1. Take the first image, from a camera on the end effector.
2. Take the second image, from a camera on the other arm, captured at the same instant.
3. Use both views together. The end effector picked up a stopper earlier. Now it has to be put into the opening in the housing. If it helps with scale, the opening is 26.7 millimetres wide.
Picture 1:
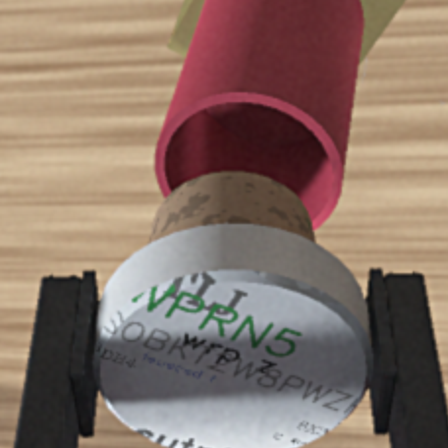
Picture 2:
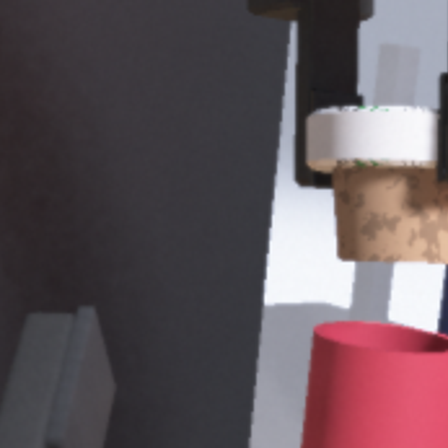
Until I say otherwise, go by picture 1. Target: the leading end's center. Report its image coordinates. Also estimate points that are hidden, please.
(232, 236)

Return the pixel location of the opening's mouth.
(247, 174)

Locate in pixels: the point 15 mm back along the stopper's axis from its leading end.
(232, 308)

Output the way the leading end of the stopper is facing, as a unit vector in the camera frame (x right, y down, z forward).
[0.00, -0.74, 0.67]

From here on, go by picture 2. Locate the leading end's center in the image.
(399, 262)

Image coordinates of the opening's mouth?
(389, 337)

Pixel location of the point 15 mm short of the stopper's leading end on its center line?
(401, 184)

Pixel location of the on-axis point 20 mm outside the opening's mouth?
(401, 235)

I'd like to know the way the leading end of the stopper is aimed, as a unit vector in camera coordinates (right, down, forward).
[-0.03, 0.99, 0.11]

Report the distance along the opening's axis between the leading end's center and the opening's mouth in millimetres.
14.8 mm

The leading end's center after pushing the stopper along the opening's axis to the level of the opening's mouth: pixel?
(389, 337)

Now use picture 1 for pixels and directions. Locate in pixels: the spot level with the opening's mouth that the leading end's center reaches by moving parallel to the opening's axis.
(246, 174)

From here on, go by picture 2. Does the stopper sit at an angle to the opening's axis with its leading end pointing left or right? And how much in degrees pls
5.4 degrees right

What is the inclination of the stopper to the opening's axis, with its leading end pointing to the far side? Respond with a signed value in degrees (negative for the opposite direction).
-7.4

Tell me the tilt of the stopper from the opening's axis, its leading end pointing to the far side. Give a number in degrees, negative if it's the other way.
-7.4

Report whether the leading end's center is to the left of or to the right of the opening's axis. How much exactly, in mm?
0.1 mm right
